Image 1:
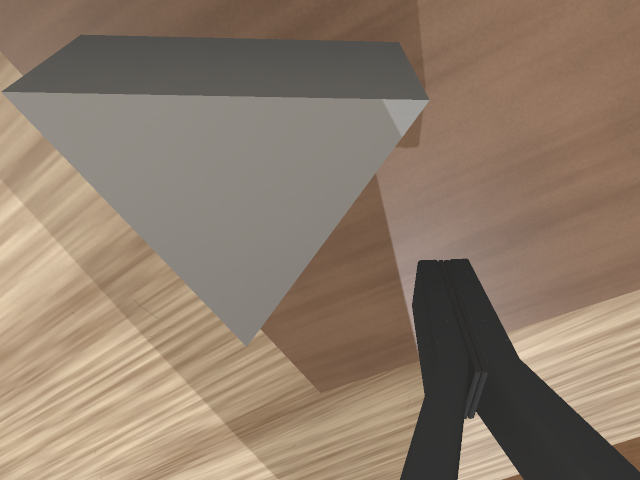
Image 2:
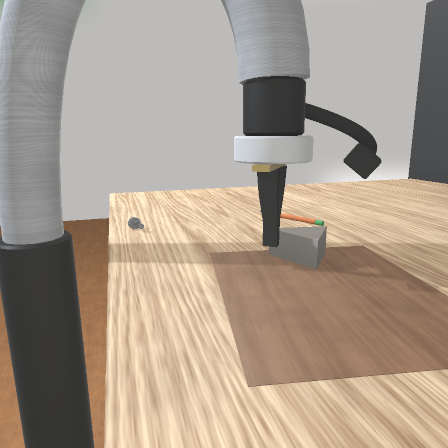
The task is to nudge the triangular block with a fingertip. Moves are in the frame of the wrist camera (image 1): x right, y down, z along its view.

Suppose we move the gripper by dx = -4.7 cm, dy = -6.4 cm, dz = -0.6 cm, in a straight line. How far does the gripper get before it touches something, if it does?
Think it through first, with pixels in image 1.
Path of the gripper's tip: (439, 284) to (240, 7)
Height above the table: 2.6 cm to -1.0 cm
After 2.8 cm, a finger hits the triangular block at (344, 212).
Answer: About 2.8 cm

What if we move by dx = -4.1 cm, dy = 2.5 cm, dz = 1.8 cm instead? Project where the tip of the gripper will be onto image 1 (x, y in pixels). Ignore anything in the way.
(277, 366)

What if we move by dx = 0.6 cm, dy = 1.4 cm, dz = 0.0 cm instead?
(462, 342)
